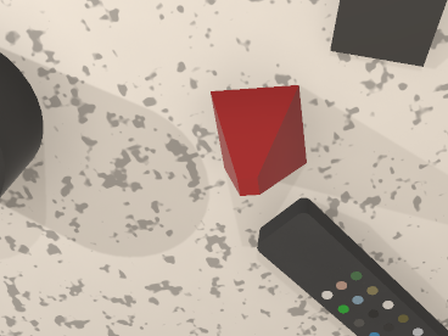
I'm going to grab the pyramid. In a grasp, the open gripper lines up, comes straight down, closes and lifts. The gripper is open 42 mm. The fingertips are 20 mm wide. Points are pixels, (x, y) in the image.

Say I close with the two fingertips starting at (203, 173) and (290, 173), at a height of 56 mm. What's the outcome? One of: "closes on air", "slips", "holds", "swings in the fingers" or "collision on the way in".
holds
